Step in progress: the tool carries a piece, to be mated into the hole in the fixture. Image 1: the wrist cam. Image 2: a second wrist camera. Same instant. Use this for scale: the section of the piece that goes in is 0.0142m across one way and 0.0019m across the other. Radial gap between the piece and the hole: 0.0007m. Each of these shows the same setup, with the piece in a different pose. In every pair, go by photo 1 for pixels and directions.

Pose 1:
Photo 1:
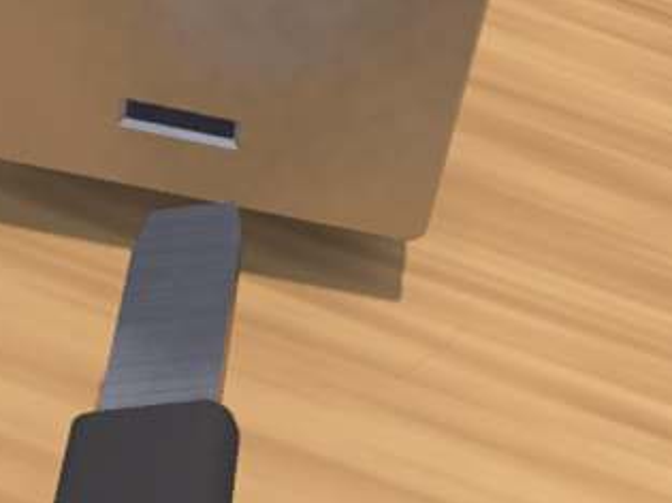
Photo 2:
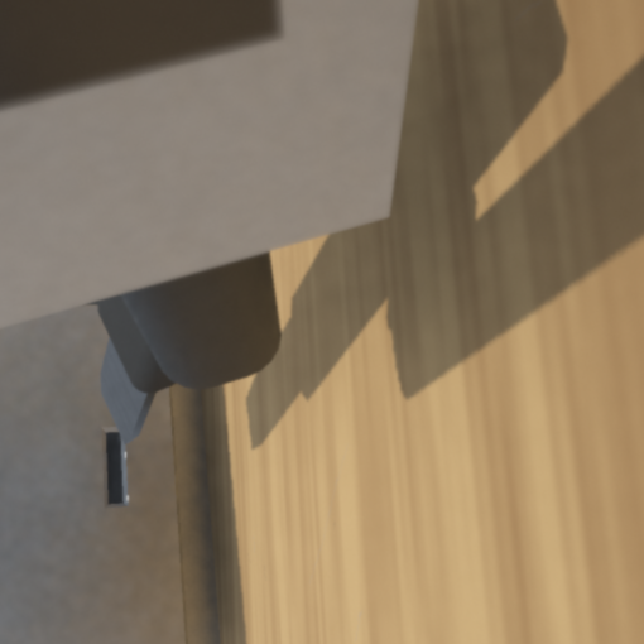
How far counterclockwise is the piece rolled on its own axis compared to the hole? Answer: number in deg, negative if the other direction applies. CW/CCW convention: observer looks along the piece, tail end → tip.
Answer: 21
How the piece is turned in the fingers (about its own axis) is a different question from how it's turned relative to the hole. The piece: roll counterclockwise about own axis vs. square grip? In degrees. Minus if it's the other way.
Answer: 11
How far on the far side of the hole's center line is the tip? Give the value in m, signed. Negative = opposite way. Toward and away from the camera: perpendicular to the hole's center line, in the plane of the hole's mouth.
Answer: -0.002
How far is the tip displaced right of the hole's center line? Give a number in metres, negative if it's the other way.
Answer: 0.005
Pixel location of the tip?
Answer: [194, 208]
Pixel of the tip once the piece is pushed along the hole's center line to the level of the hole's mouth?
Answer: [218, 122]
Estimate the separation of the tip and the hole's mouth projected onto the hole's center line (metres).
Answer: 0.019

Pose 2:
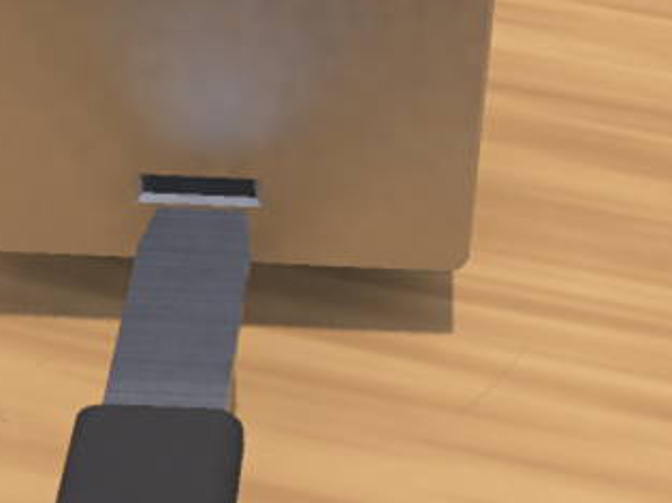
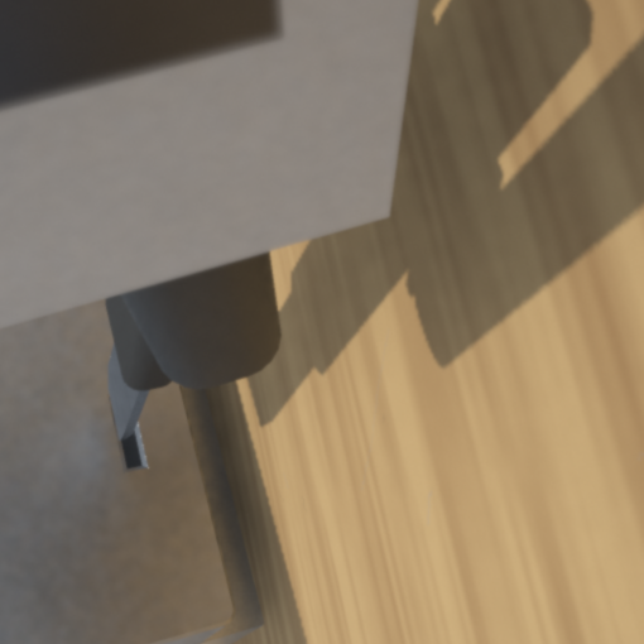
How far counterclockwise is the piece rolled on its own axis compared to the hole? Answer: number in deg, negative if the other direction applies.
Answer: 1
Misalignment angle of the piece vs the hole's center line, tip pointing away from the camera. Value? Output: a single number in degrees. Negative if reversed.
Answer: 0
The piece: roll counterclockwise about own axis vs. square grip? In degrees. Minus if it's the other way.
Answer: 0
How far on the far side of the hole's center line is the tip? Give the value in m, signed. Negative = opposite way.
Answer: -0.003
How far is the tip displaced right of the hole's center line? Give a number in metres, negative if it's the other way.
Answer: 0.001
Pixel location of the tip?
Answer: [201, 211]
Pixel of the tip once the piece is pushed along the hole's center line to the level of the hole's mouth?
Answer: [208, 174]
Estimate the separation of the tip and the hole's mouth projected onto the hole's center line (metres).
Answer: 0.008

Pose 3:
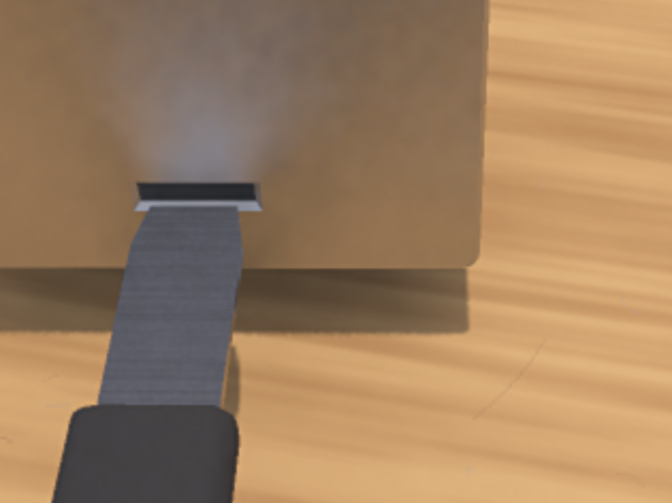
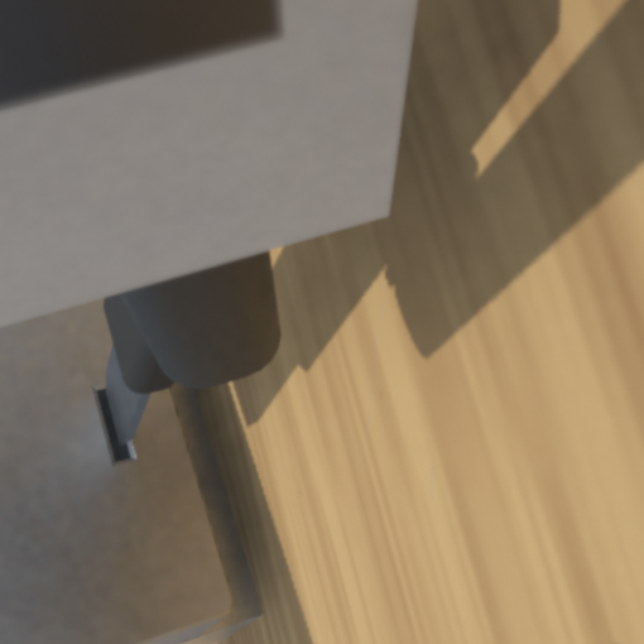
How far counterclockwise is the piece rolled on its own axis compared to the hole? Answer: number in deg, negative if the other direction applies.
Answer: 0
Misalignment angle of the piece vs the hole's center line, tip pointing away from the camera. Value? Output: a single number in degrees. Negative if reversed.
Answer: 0
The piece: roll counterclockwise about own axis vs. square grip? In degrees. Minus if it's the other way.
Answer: 2
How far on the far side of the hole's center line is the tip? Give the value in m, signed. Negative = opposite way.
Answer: 0.000
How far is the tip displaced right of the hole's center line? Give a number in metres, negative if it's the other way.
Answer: 0.000
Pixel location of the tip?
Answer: [194, 208]
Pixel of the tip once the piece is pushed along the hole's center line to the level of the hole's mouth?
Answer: [196, 196]
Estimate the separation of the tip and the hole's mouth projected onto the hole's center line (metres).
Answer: 0.003
